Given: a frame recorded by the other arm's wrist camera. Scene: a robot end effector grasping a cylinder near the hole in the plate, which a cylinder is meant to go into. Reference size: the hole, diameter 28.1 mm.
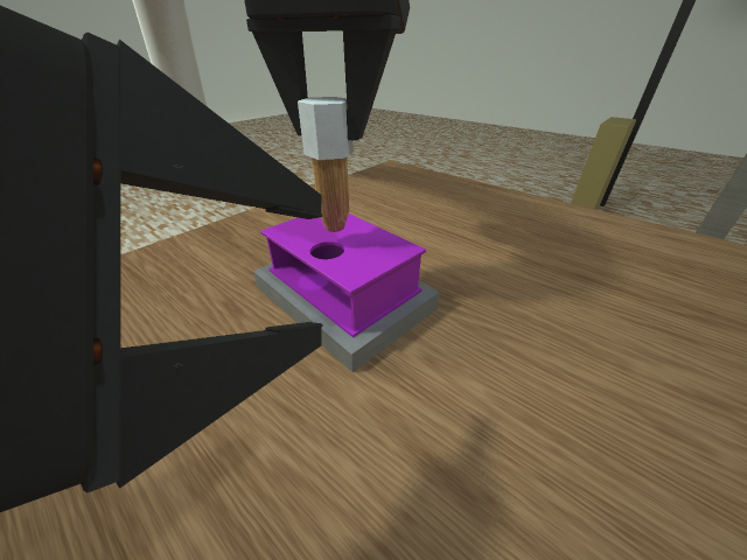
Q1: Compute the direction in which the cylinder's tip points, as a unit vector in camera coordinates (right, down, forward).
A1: [0.00, 0.81, 0.59]

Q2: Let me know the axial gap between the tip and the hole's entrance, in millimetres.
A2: 14.2 mm

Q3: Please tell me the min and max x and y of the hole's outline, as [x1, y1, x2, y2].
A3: [310, 241, 344, 259]

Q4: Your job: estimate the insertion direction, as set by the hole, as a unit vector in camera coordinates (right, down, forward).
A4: [0.00, 0.81, 0.59]

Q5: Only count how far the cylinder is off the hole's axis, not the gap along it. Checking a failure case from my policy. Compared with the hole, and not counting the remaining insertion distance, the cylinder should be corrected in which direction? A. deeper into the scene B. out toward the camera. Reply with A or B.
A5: B

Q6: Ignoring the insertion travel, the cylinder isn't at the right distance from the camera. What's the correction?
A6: Bring it closer to the camera.

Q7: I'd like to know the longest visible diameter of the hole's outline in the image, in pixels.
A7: 35 px

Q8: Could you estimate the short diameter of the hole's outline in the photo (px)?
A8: 17 px

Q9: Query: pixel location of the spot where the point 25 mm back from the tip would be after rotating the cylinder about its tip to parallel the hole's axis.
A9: [332, 198]

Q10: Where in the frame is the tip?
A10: [334, 227]

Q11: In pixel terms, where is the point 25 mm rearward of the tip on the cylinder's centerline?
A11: [332, 198]

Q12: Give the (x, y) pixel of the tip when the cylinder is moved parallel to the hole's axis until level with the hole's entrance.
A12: [336, 242]

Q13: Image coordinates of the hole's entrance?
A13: [327, 250]
